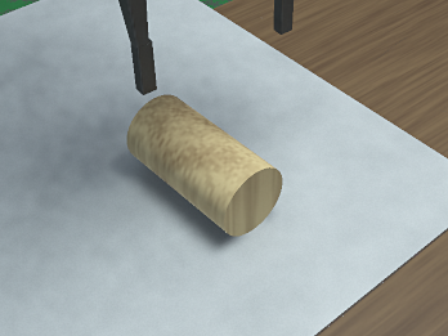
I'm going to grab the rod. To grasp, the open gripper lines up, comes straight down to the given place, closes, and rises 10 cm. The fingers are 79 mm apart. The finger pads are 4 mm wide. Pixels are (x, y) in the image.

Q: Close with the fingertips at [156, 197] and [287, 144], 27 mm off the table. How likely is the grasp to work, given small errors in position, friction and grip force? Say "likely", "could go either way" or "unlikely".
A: could go either way
